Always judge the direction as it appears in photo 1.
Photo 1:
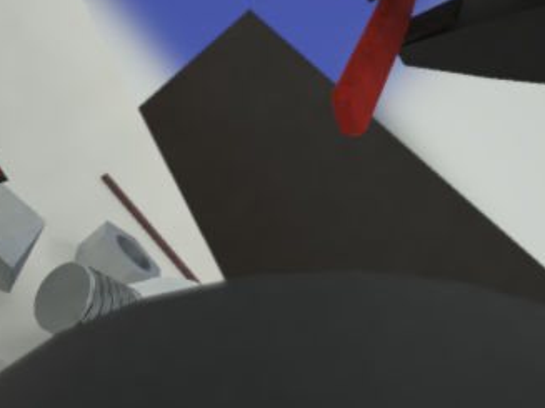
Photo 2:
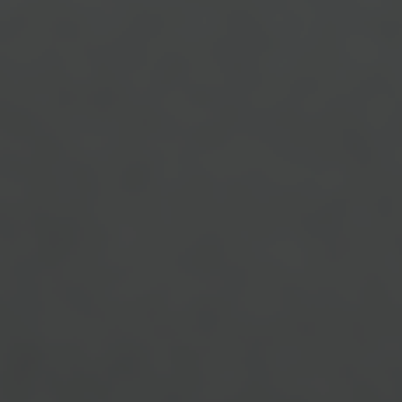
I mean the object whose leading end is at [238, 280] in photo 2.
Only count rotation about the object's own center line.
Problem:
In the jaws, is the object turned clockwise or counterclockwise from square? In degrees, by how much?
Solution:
13° clockwise
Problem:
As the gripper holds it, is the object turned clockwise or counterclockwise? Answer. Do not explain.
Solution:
clockwise
